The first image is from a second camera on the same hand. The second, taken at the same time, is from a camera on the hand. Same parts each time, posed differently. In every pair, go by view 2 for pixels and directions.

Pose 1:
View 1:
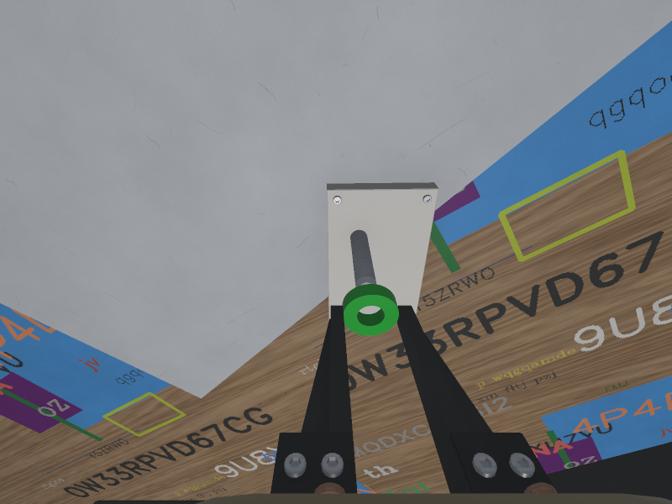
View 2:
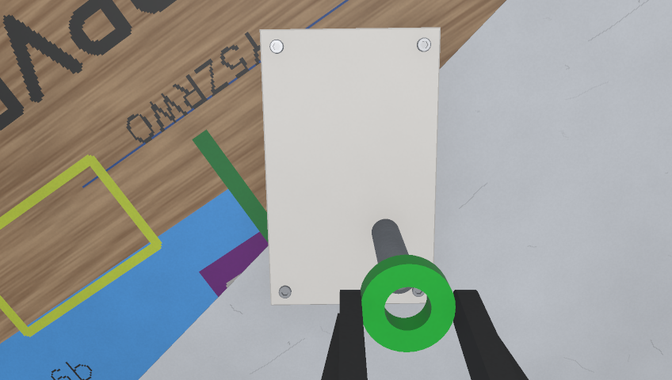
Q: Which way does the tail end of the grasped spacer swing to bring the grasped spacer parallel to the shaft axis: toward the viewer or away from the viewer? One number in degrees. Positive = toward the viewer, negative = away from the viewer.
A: 0

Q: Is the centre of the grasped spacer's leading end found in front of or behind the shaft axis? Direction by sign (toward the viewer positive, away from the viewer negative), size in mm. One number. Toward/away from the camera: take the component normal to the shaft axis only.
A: 0.0
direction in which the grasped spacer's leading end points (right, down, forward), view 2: [0.00, -0.22, 0.98]

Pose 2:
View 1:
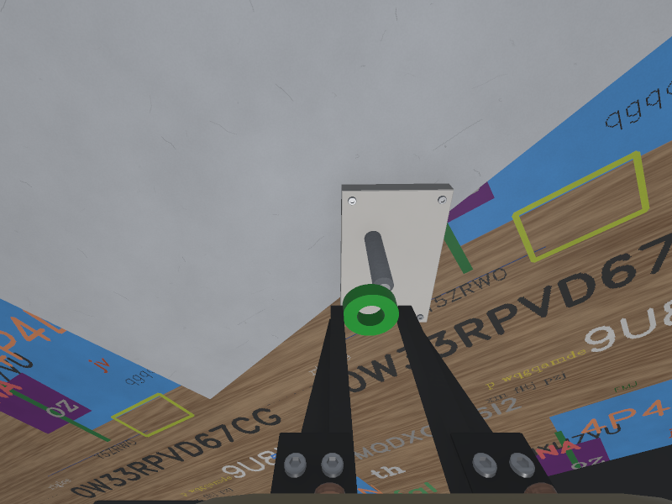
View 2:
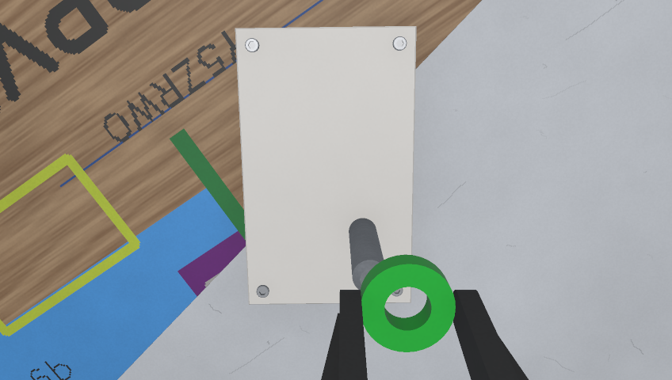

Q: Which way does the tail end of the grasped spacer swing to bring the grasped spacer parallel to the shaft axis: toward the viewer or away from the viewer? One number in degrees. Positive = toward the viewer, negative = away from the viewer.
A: 0

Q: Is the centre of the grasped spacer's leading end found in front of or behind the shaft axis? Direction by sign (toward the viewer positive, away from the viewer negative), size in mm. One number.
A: -2.2
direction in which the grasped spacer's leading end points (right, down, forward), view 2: [0.00, -0.22, 0.98]

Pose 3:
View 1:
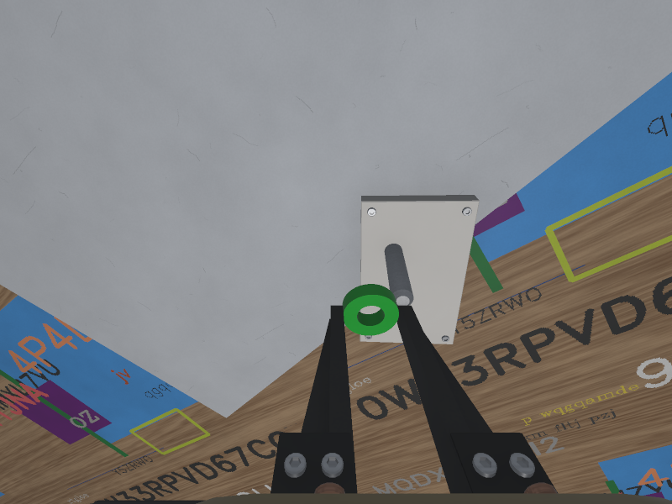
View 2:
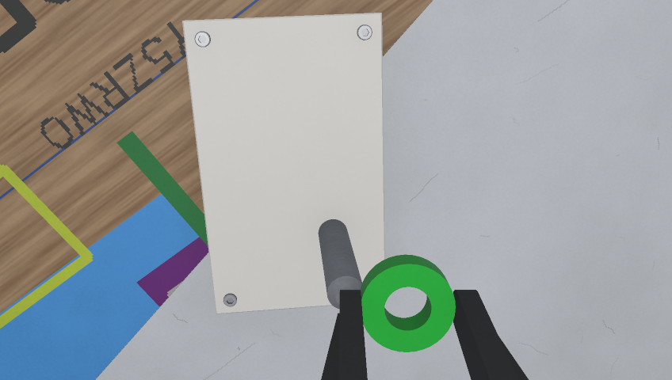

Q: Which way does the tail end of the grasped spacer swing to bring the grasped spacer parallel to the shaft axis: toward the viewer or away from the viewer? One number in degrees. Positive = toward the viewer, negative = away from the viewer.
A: -6
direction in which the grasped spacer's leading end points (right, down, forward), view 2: [0.00, -0.22, 0.98]

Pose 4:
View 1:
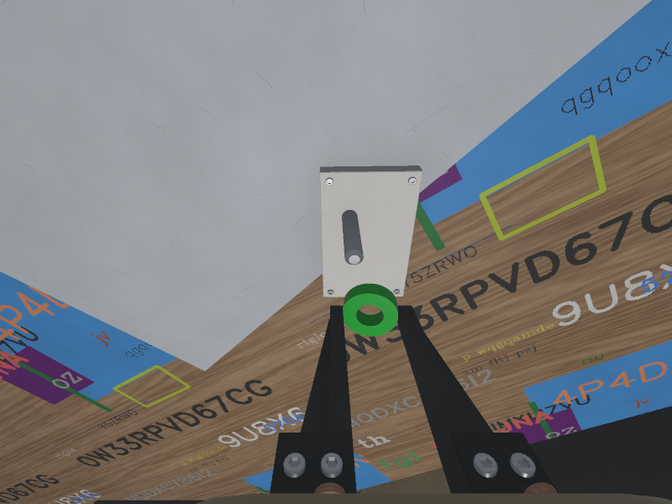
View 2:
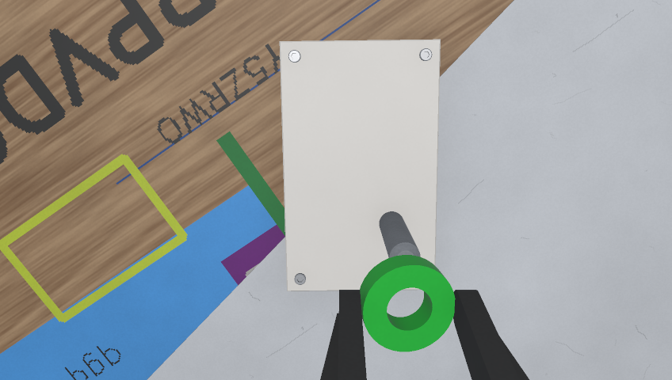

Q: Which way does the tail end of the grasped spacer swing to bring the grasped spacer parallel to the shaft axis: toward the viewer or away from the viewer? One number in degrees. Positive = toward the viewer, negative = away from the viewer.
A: 6

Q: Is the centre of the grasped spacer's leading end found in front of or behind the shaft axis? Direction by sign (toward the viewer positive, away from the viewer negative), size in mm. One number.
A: 1.9
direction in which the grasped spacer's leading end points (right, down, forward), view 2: [-0.14, -0.25, 0.96]
